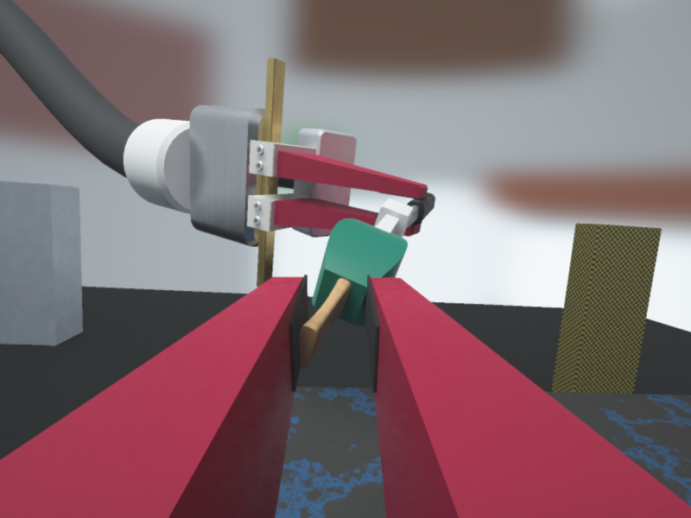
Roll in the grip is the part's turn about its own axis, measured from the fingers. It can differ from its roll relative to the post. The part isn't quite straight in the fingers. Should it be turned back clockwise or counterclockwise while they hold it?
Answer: It should be turned back counterclockwise, 15 degrees.

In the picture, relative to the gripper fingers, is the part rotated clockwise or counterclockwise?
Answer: It's rotated clockwise.

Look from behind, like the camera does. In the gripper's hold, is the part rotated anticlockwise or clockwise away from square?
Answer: It's rotated clockwise by 15 degrees.

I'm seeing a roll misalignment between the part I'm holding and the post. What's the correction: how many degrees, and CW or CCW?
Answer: 12° CCW

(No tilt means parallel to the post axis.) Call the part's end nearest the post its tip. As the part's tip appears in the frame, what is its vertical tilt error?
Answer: Tip tilted up

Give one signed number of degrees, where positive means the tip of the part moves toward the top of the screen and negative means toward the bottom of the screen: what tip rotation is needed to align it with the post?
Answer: -11

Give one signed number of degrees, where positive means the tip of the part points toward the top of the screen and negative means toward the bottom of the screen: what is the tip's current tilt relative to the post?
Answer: 11

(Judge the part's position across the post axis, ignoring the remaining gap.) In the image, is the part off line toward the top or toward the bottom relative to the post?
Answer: Toward the top
